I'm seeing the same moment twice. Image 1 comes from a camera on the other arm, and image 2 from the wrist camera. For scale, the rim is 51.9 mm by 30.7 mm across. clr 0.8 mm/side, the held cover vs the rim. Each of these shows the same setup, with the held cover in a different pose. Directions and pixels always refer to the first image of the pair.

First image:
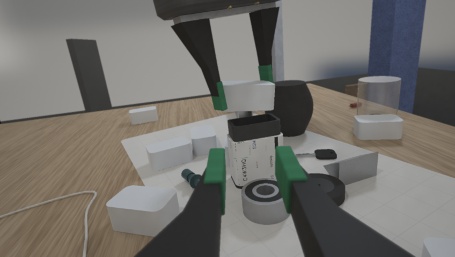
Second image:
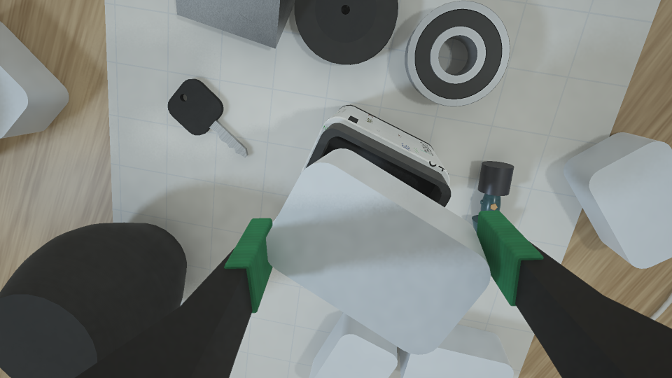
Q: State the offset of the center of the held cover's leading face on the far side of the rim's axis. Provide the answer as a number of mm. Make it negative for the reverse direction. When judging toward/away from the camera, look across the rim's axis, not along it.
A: 4
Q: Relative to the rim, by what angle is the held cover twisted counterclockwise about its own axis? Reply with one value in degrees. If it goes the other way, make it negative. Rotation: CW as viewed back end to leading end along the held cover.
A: -3
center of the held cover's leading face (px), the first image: (244, 107)
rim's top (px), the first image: (253, 119)

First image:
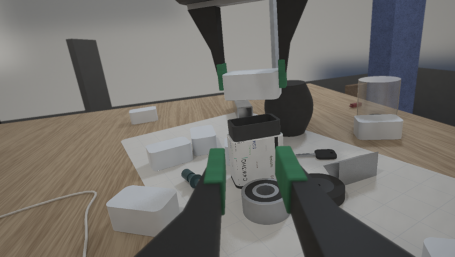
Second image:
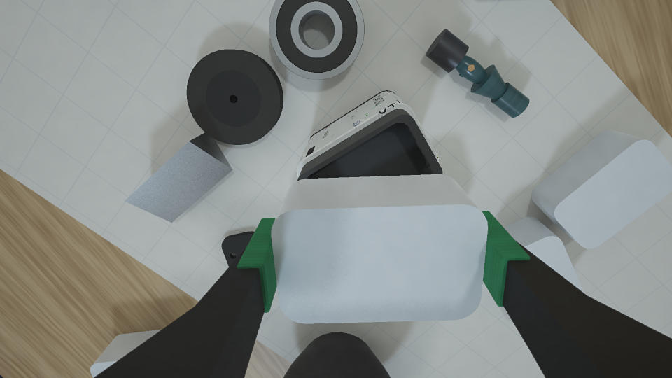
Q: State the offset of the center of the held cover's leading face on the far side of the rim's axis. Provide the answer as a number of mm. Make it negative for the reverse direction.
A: 9
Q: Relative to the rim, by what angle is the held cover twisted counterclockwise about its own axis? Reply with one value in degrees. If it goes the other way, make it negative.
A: -30
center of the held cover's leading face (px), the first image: (253, 96)
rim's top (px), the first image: (253, 119)

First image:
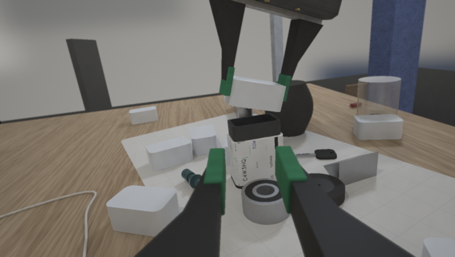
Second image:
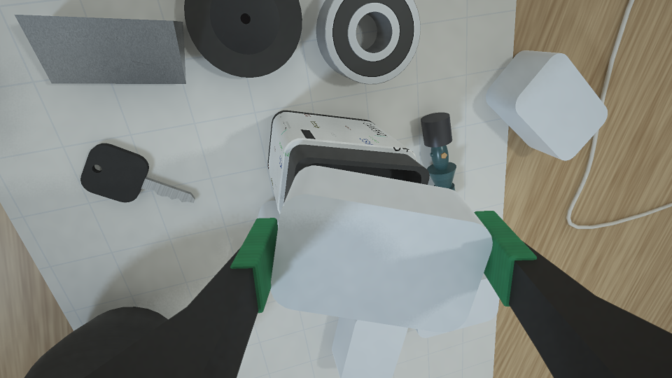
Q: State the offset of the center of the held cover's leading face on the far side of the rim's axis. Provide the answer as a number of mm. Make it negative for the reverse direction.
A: 2
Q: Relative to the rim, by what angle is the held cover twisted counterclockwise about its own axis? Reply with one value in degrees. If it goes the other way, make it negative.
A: -1
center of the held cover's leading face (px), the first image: (251, 105)
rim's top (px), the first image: (253, 119)

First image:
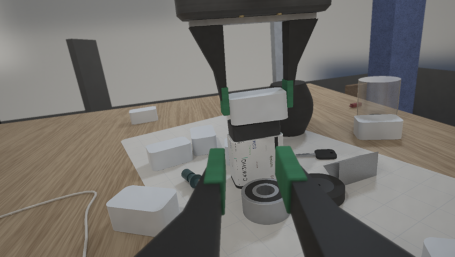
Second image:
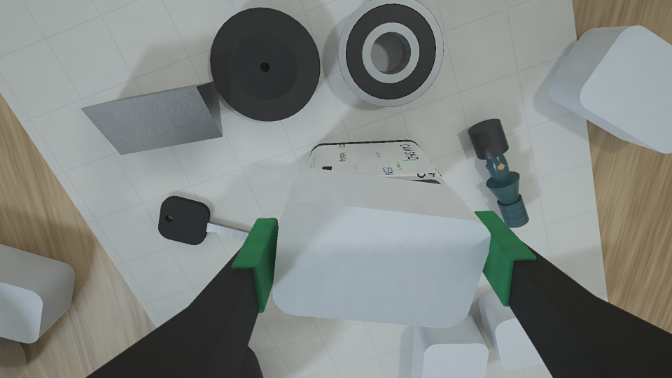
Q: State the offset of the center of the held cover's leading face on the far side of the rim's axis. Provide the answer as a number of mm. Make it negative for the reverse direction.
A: -5
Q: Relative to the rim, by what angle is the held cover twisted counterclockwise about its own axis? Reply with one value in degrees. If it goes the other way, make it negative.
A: -11
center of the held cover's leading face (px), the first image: (258, 117)
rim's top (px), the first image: (253, 119)

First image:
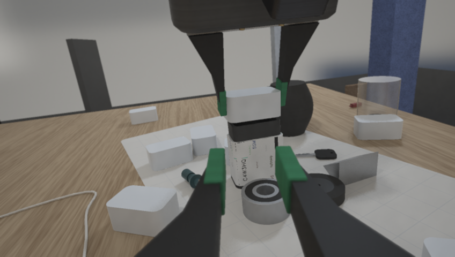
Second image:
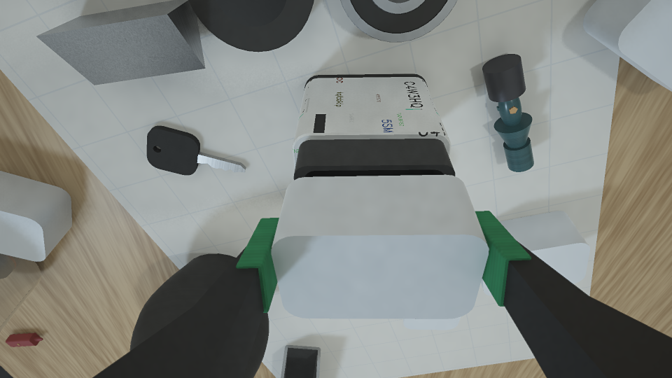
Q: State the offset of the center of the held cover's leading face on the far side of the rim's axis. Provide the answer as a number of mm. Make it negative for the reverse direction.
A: 4
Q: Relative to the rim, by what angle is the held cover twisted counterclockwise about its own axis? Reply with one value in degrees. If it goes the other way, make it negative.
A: 2
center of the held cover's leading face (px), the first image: (251, 115)
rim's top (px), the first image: (253, 119)
